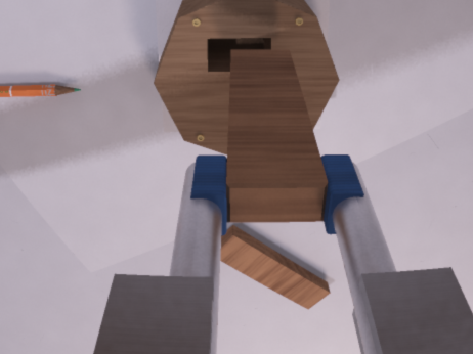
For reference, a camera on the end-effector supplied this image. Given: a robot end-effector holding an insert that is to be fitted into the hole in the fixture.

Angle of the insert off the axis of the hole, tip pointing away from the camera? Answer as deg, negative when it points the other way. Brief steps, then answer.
If it were straight, the insert would be seen about 21° from end-on
It's seen about 20° from end-on
Its rear end leans 21 - 20 = 1° closer to the camera, so its tip points farther from the camera
=> 1
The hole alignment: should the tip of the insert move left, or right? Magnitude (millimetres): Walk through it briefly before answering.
Tip at (260, 62), hole at (239, 54)
Gap along the axis ≈ 9.0 mm
Pushed straight in, it lands at (258, 55)
Its miss has a component of 18.5 px right
Scale that way ≈ 1.97 px/mm
Offset = 18.5 / 1.97 = 9.4 mm
=> 9.4 mm left
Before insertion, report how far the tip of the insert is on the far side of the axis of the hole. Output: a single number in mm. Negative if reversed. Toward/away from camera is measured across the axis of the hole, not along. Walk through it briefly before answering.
Tip at (260, 62), hole at (239, 54)
Gap along the axis ≈ 9.0 mm
Pushed straight in, it lands at (258, 55)
Its miss has a component of 4.8 px farther from the camera
Scale that way ≈ 1.85 px/mm
Offset = 4.8 / 1.85 = 2.6 mm
=> 2.6
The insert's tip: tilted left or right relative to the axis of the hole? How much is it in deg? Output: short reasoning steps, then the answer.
Tip at (260, 62)
50 mm back along its center line: (265, 105)
If it were straight, that would be at (271, 106)
The difference has a component of 5.6 px left
At about 2.51 px/mm, that's 5.6 / 2.51 = 2.2 mm
Its rear end leans asin(2.2 / 50) = 3° that way, so its tip points right
=> 3° right
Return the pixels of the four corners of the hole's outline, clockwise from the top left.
(207, 38), (271, 37), (270, 70), (207, 71)
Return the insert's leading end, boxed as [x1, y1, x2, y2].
[233, 50, 287, 73]
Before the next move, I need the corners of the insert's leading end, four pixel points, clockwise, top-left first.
(233, 50), (287, 50), (286, 73), (233, 73)
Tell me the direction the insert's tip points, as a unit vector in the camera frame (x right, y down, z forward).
[0.00, -0.44, 0.90]
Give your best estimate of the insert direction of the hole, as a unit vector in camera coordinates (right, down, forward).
[-0.05, -0.44, 0.89]
